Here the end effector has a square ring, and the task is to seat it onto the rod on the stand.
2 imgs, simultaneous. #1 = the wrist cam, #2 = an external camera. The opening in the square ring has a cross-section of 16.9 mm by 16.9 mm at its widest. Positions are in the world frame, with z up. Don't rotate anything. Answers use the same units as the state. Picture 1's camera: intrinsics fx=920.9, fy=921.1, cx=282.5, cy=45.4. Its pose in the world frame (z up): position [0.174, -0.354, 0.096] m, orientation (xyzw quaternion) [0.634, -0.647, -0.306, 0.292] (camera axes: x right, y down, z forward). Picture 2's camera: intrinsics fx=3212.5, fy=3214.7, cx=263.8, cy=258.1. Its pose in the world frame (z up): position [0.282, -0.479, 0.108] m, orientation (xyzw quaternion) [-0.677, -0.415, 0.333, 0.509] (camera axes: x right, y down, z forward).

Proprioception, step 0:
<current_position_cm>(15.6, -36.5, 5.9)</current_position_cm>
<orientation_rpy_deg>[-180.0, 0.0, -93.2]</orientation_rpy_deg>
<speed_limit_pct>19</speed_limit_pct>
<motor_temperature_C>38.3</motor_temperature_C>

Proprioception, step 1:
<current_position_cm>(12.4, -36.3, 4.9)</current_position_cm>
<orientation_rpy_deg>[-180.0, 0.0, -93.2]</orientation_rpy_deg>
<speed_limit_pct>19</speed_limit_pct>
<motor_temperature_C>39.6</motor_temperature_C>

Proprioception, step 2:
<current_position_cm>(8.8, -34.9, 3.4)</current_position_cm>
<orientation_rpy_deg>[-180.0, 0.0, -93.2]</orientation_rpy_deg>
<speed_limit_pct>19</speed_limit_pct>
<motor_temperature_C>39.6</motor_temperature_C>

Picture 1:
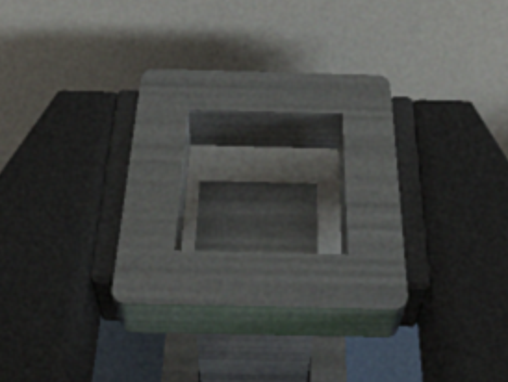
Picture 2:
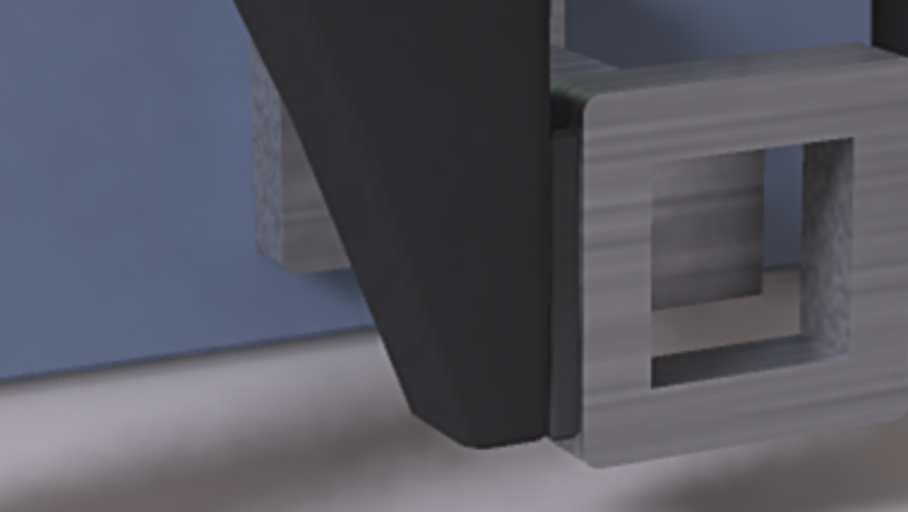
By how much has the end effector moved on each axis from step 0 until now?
(-6.8, 1.6, -2.5)
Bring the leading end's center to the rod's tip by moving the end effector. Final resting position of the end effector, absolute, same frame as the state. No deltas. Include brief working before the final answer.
Now at (8.8, -34.9, 3.4)
Move by (-0.4, 0.1, 0.1)
x: 8.8 - 0.4 = 8.4
y: -34.9 + 0.1 = -34.8
z: 3.4 + 0.1 = 3.5
Answer: (8.4, -34.8, 3.5)
